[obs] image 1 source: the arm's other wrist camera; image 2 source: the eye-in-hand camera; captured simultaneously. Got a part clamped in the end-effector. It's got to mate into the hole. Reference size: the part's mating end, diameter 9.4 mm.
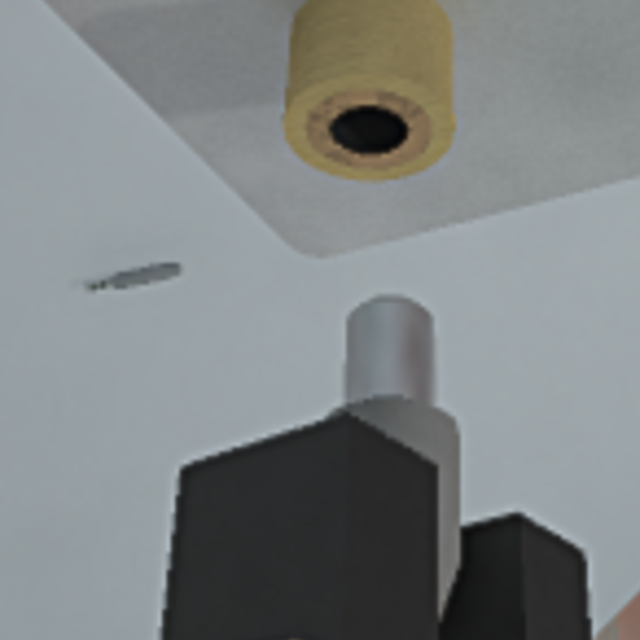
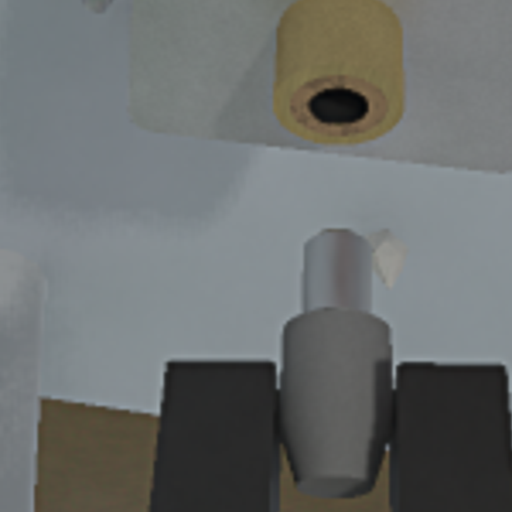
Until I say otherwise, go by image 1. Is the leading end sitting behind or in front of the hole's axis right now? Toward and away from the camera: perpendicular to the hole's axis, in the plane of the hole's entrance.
In front
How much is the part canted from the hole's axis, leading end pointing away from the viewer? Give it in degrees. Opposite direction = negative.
0
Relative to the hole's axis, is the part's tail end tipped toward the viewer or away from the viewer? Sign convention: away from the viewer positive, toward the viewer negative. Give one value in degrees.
0
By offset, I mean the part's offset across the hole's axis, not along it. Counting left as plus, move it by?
3.0 mm
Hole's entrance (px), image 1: [369, 130]
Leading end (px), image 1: [391, 310]
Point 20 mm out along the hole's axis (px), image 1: [364, 271]
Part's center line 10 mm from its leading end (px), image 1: [389, 394]
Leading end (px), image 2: [338, 240]
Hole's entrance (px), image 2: [338, 106]
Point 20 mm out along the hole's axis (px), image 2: [337, 215]
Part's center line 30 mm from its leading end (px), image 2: [335, 453]
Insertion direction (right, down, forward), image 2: [0.01, -0.83, 0.56]
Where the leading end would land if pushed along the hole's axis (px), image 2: [339, 92]
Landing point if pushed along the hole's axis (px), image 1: [394, 120]
